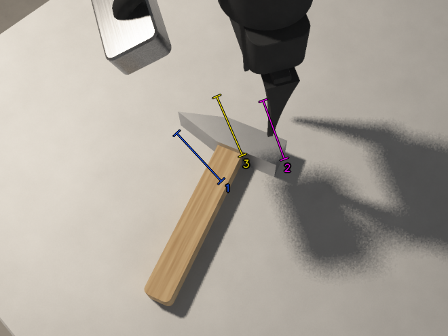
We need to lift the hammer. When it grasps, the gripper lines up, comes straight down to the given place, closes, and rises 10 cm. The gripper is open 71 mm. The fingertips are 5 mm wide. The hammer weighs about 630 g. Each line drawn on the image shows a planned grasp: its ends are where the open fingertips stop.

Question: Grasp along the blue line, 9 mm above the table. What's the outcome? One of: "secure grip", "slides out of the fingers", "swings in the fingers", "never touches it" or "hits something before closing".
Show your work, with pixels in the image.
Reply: Open fingertips: (176, 133) and (221, 181)
Way in: a finger hits the hammer at (222, 175).
Answer: hits something before closing
